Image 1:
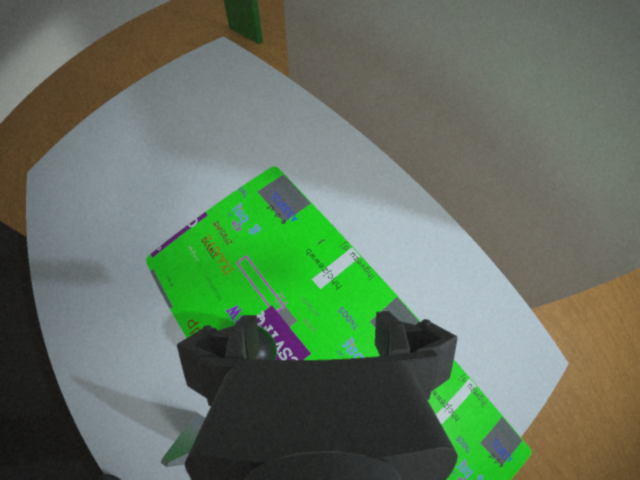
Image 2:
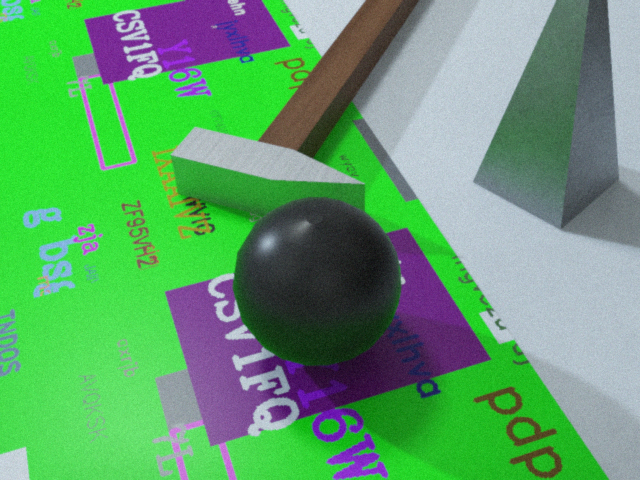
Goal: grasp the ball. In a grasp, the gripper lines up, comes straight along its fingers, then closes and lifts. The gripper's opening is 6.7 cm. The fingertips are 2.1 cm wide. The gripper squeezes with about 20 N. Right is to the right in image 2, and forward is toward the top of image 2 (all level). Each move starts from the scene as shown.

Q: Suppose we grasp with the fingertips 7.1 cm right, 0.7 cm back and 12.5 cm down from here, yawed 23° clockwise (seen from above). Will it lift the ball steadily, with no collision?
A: Yes

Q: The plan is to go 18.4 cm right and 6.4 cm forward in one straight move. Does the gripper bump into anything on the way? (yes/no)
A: no

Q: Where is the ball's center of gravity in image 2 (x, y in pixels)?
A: [317, 281]

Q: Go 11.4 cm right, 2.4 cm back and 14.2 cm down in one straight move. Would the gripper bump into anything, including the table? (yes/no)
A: yes

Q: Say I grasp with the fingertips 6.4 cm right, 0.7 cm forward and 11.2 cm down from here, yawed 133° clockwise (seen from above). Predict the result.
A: It slips out of the fingers as they lift.

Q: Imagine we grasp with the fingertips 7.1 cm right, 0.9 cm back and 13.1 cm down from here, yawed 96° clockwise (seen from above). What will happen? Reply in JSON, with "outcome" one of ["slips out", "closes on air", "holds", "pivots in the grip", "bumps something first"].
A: {"outcome": "holds"}

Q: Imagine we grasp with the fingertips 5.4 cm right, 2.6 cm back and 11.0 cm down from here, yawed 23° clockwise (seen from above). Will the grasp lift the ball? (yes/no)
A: no

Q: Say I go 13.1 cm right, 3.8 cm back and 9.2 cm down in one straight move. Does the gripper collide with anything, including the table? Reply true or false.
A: false

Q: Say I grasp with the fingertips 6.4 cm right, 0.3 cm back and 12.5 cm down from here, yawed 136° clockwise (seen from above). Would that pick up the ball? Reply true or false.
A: true

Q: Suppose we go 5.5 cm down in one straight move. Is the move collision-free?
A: Yes
